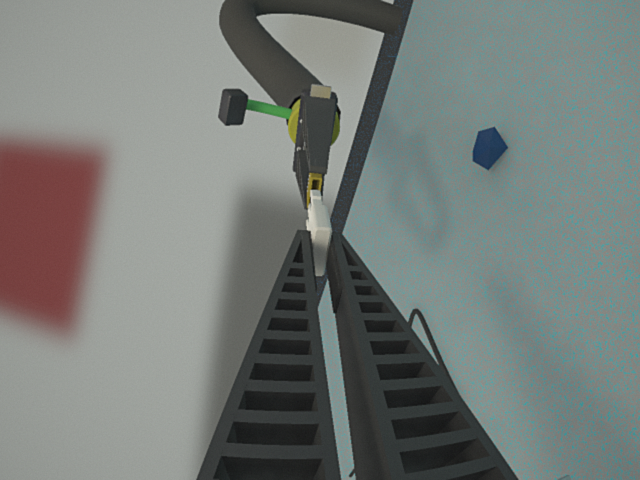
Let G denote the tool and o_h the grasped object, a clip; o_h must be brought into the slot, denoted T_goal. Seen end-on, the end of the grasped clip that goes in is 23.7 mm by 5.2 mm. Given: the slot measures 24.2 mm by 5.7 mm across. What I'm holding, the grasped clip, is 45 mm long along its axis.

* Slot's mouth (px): (314, 193)
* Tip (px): (313, 206)
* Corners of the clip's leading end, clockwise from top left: (310, 189), (320, 190), (315, 223), (306, 222)
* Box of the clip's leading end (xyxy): [306, 189, 320, 223]
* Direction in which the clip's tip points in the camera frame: [-0.08, -0.56, 0.82]
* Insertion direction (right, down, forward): [-0.02, -0.59, 0.81]
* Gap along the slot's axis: 66.8 mm
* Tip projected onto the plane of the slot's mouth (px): (312, 161)
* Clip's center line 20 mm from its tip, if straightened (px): (313, 226)
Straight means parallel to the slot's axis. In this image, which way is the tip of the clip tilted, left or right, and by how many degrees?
Left, 3 degrees
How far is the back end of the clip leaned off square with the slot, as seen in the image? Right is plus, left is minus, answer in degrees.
3°
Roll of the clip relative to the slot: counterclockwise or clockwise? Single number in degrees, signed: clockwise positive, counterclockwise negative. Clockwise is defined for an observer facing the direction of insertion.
0
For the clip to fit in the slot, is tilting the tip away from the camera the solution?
No
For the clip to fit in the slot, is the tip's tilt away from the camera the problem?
Yes
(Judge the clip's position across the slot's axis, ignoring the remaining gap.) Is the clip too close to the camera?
Yes.
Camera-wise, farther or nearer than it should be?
Nearer
